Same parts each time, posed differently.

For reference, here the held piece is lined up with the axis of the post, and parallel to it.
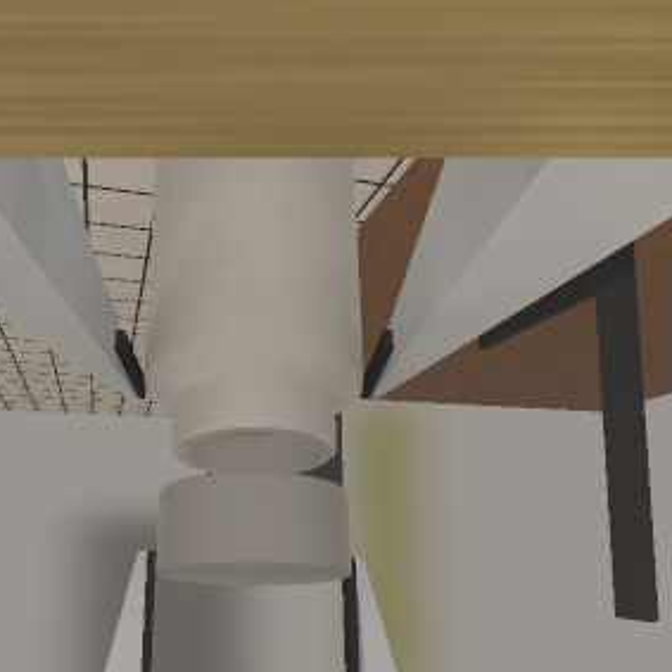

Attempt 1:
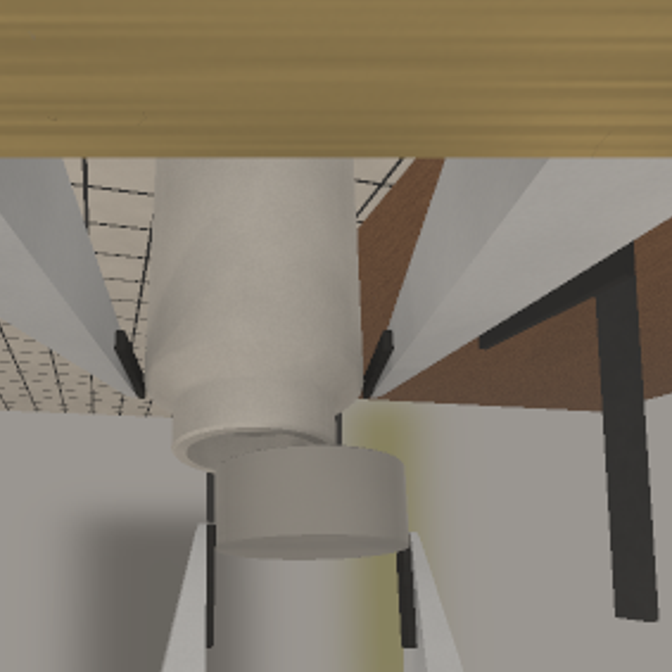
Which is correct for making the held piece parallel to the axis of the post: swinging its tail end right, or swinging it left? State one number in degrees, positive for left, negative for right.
0

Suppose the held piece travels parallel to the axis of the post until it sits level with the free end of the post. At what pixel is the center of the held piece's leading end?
(308, 454)

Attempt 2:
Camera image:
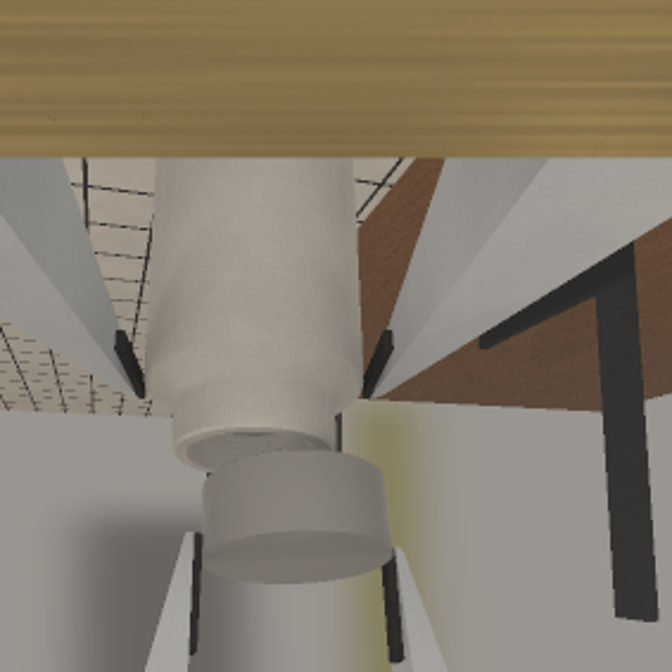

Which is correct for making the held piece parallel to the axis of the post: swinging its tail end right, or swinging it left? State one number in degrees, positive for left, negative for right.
2

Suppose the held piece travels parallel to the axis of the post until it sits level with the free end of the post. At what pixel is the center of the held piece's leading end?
(292, 461)

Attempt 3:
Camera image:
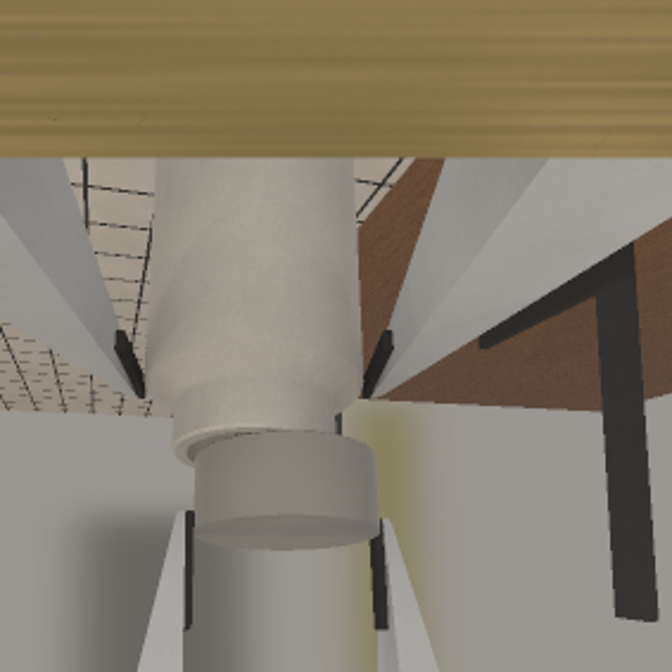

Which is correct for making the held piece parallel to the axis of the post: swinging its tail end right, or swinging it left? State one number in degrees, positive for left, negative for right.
0

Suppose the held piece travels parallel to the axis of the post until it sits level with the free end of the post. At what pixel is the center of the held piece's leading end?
(285, 460)

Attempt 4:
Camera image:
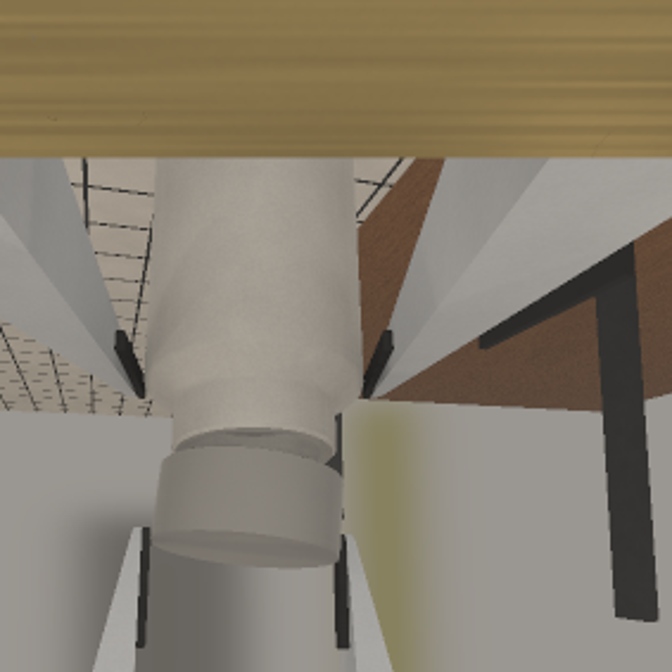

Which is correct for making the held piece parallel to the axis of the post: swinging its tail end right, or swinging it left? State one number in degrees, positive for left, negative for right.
-5

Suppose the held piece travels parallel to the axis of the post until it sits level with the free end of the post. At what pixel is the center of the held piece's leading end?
(252, 459)

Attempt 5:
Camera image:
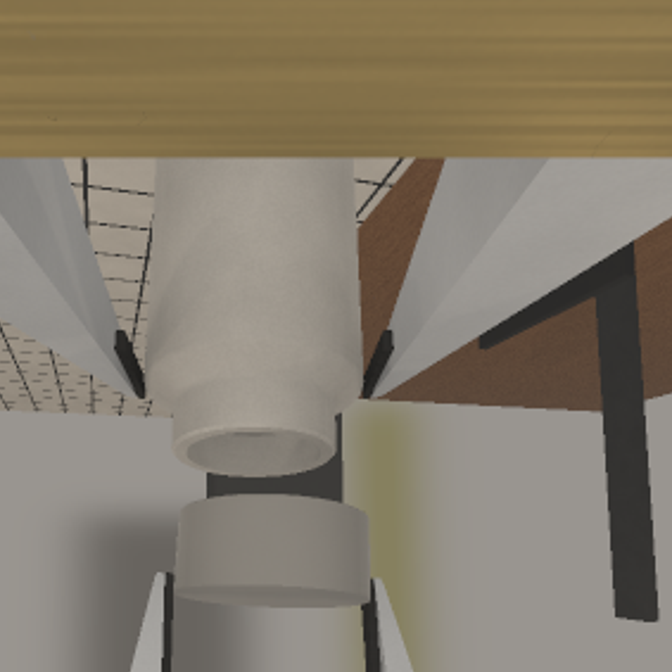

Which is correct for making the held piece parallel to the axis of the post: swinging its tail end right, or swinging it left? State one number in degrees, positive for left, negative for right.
-2

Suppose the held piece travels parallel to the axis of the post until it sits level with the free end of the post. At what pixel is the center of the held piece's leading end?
(273, 456)
